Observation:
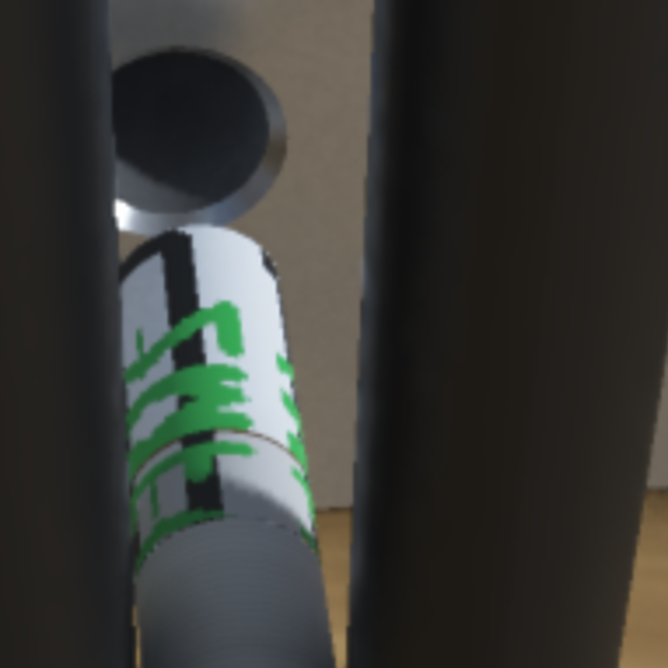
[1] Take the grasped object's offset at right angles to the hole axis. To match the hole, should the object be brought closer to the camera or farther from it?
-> Closer
